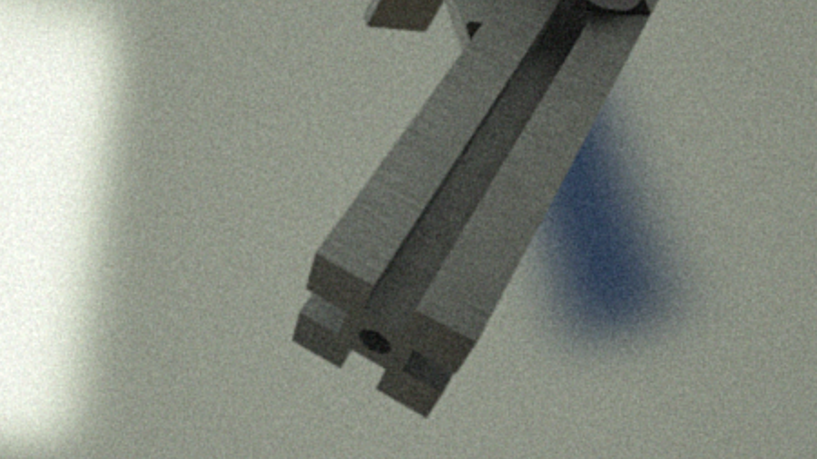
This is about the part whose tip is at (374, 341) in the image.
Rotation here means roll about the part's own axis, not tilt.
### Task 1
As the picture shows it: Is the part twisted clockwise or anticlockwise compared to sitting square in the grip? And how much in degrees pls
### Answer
10° anticlockwise

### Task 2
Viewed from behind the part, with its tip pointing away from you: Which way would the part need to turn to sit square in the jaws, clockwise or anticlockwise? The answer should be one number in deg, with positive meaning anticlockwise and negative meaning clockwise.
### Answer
10
